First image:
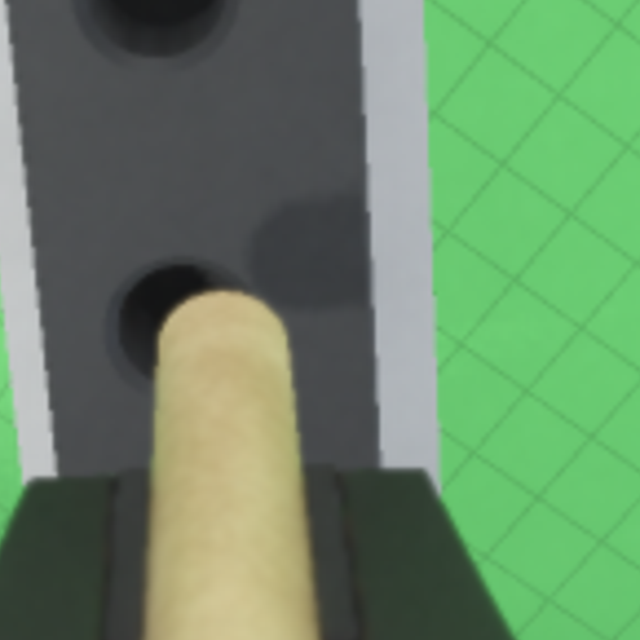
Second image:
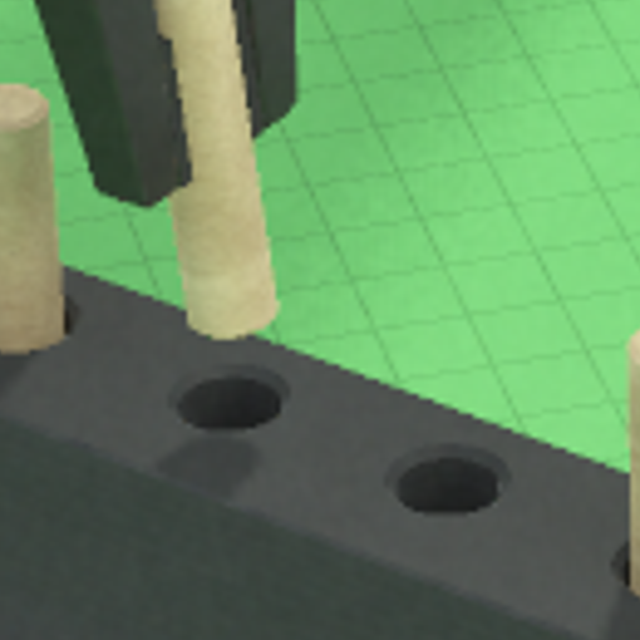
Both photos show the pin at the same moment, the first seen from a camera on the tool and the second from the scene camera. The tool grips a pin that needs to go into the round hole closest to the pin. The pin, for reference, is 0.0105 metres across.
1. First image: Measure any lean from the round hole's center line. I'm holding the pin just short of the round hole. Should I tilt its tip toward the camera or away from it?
Away from the camera.
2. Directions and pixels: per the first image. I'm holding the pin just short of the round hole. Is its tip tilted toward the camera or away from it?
Toward the camera.
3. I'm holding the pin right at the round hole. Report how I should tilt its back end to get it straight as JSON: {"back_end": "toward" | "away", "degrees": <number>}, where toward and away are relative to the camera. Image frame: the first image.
{"back_end": "toward", "degrees": 6.4}
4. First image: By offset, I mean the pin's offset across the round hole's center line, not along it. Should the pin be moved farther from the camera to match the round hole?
Yes
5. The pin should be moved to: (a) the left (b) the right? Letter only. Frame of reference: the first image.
a
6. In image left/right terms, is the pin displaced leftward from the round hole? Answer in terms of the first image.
No
